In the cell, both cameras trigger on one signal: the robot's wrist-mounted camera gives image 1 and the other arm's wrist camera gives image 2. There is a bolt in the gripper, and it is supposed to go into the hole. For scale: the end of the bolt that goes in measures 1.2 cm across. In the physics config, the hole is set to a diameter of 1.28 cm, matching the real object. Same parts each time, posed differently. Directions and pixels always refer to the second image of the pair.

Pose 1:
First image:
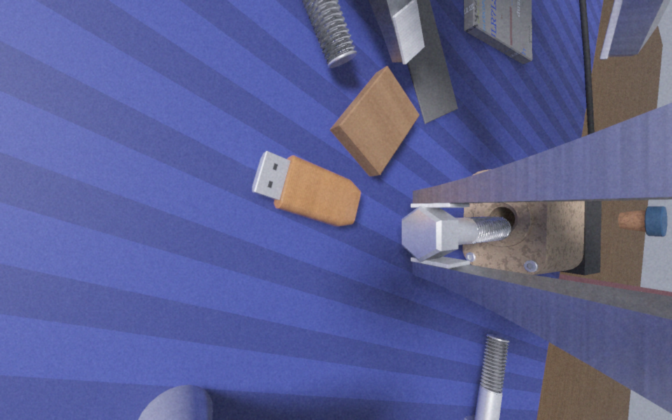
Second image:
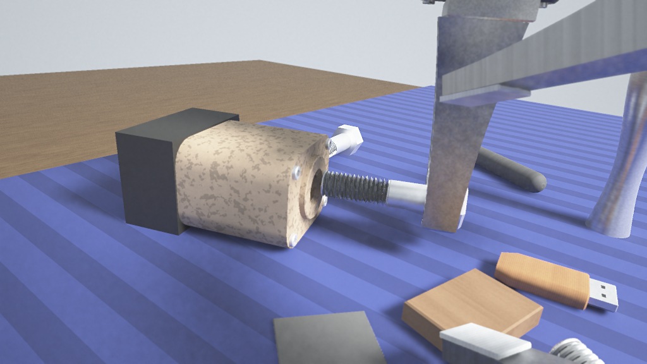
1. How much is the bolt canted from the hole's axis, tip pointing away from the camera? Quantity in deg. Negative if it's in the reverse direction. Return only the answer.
-3

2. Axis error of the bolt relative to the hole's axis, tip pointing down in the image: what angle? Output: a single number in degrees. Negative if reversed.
+2

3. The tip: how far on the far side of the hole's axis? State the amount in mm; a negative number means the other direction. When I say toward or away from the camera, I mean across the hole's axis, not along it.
+4.0

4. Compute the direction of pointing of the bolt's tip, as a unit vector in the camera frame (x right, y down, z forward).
[-0.97, -0.15, 0.20]

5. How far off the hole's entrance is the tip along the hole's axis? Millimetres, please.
1.7 mm

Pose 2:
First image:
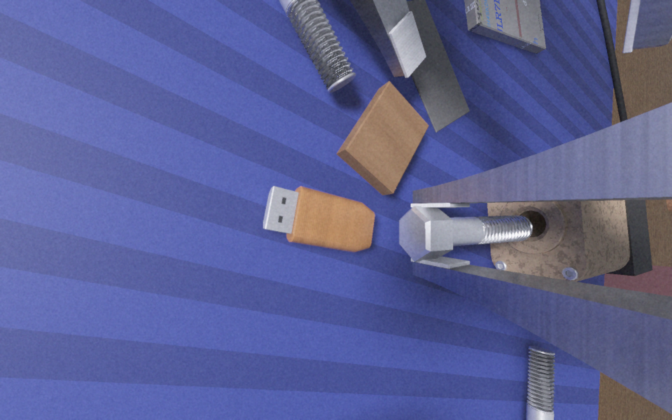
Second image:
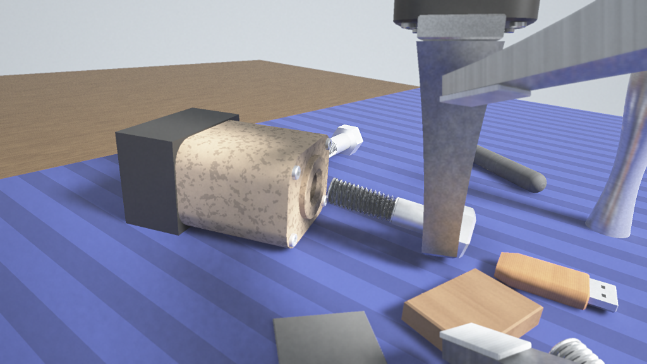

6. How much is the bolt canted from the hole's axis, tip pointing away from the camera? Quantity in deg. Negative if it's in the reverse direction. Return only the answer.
-3

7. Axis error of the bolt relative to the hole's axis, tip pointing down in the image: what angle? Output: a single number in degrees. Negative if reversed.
-7

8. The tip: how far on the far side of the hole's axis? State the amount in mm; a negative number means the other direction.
+1.8

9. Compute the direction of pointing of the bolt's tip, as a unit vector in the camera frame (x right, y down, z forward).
[-0.93, -0.29, 0.20]

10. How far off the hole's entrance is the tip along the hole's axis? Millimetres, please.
5.9 mm

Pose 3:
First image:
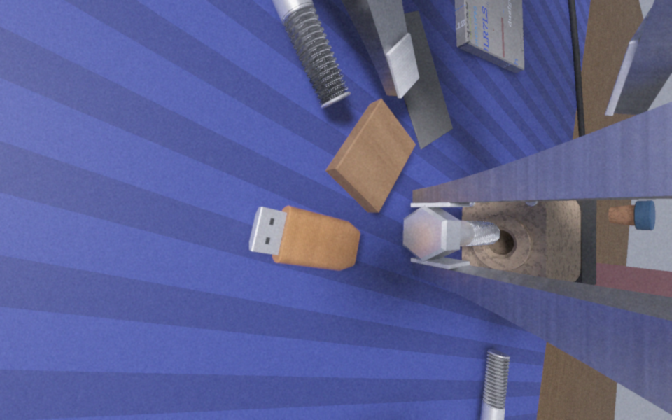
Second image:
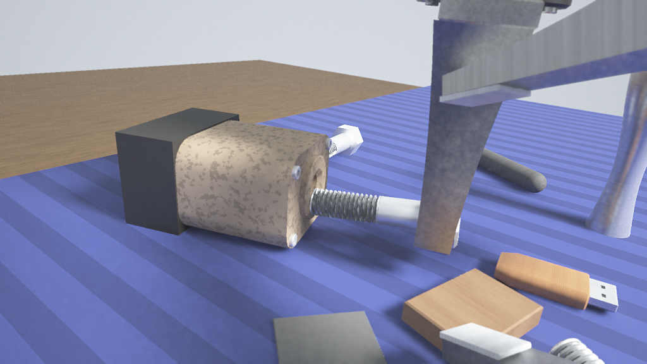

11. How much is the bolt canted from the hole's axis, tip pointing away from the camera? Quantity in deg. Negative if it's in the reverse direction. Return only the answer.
+4

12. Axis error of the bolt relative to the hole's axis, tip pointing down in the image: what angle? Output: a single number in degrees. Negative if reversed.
+3

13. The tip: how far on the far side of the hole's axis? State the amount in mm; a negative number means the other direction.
-2.1

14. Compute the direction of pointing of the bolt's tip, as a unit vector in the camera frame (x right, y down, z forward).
[-0.94, -0.11, 0.32]

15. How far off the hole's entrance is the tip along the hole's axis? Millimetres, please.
0.7 mm

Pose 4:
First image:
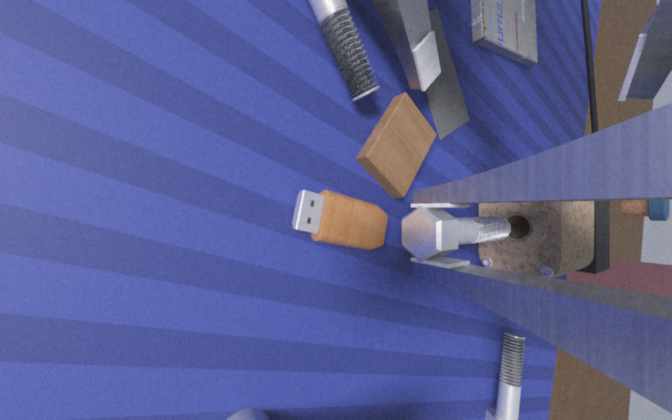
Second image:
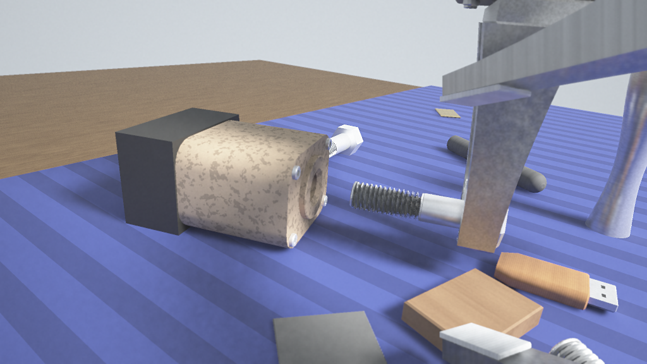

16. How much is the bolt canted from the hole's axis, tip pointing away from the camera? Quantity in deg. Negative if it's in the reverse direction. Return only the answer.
0

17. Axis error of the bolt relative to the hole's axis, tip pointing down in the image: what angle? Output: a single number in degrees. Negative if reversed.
0

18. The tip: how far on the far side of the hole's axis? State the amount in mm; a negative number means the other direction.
0.0

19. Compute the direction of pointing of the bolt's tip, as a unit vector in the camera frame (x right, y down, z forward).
[-0.95, -0.17, 0.26]

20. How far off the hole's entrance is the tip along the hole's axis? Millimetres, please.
16.5 mm

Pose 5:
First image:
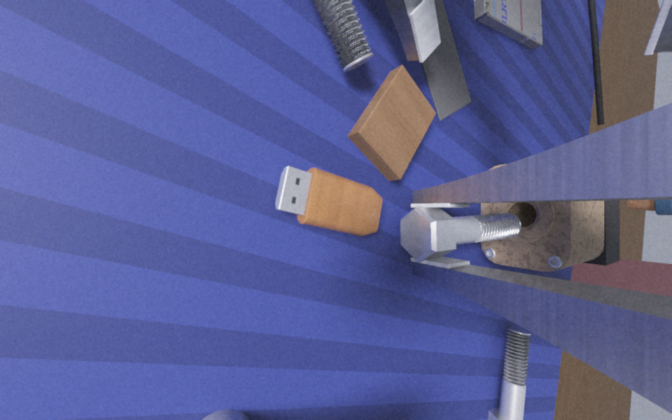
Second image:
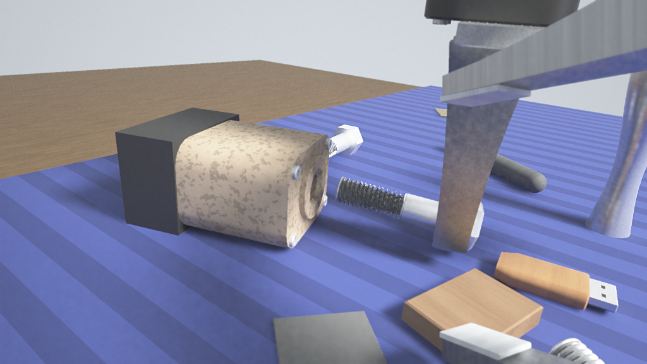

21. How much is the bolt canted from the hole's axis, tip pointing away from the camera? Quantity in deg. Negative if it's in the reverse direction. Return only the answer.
-4

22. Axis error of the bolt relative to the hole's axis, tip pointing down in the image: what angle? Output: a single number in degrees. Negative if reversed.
-5

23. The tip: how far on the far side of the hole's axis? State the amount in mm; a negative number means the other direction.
+5.1

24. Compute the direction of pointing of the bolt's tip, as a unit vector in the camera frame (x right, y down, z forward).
[-0.95, -0.25, 0.19]

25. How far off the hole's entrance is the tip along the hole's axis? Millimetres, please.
8.8 mm

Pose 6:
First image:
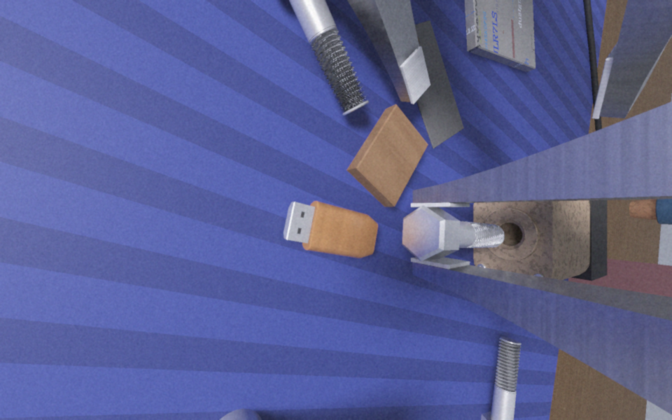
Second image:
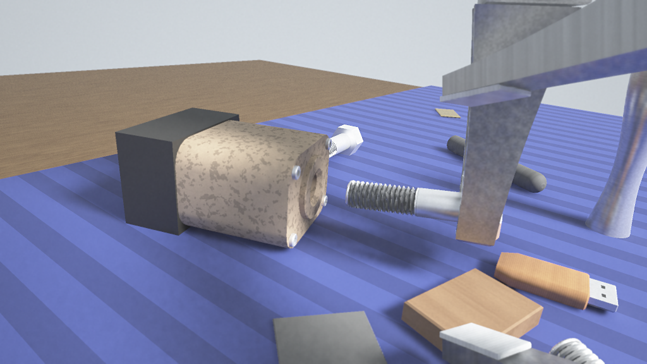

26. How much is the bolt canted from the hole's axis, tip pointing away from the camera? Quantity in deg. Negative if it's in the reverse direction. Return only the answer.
+6

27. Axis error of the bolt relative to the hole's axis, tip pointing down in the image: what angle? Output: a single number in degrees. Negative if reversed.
+3

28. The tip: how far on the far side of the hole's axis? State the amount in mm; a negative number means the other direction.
-0.1

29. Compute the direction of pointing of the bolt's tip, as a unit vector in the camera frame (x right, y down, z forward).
[-0.93, -0.11, 0.35]

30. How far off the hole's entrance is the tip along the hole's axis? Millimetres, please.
15.0 mm
